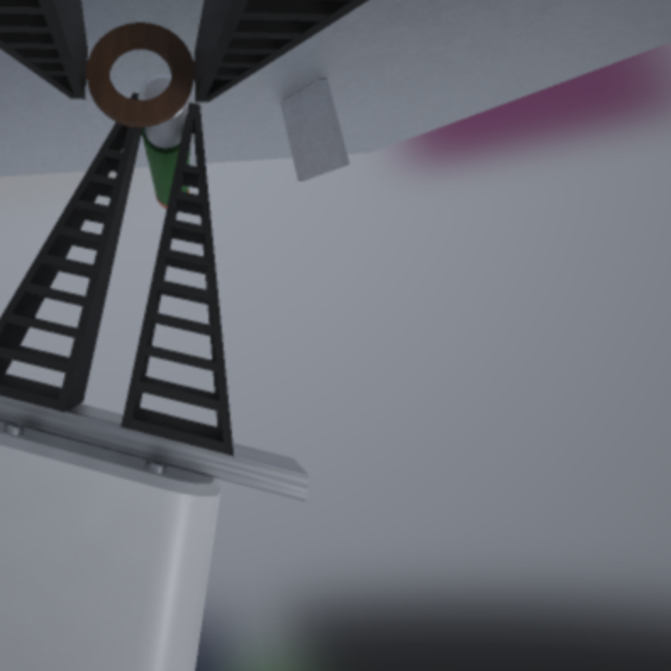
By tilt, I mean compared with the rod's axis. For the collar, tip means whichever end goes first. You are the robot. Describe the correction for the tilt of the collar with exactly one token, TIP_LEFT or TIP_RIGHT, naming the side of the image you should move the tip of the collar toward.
TIP_RIGHT
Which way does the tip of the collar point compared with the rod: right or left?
Left
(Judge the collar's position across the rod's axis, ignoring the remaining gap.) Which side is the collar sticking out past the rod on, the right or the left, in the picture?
left
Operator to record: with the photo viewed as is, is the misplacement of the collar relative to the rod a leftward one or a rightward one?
Leftward
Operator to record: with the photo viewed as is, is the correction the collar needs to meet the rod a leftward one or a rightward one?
Rightward
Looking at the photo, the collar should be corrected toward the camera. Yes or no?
No
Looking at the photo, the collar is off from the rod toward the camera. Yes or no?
Yes
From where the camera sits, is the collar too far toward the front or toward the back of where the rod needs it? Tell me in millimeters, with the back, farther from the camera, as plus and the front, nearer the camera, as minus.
-1.0 mm
